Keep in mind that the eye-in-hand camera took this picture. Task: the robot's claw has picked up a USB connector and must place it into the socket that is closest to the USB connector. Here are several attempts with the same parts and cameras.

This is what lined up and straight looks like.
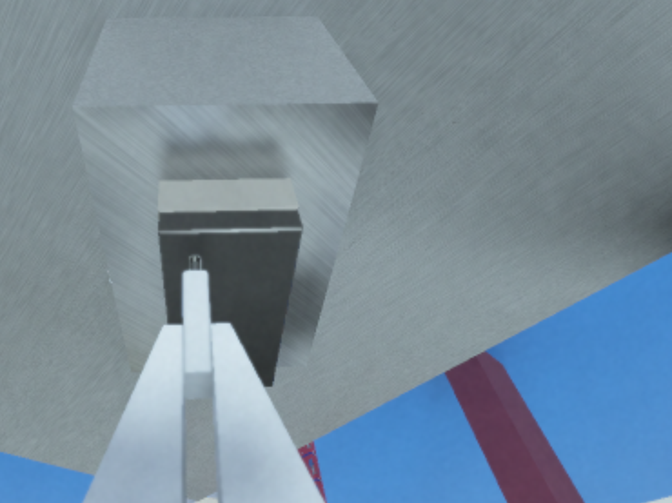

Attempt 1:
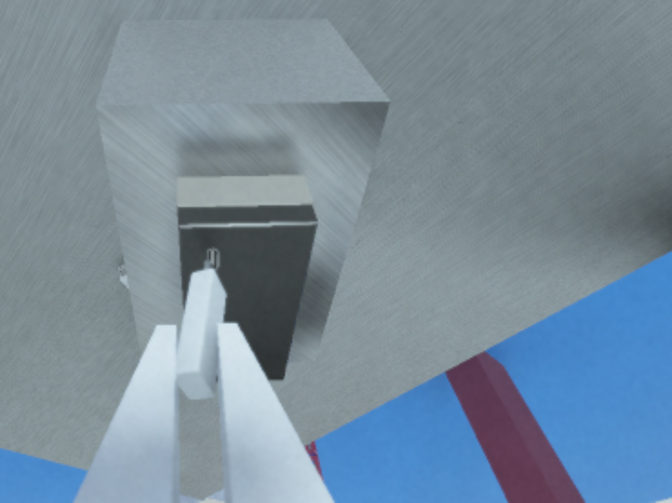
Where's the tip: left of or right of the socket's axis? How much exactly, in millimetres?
0.6 mm left
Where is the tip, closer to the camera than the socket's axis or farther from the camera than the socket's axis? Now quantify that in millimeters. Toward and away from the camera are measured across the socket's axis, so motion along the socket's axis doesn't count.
2.2 mm closer
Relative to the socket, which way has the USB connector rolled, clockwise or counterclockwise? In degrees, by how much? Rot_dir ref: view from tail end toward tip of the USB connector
22° counterclockwise
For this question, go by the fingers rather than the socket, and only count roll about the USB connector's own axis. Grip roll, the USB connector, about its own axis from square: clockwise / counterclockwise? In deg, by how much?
22° counterclockwise
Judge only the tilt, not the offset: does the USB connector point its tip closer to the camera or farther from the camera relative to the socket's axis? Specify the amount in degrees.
1° closer
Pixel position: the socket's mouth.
[212, 259]
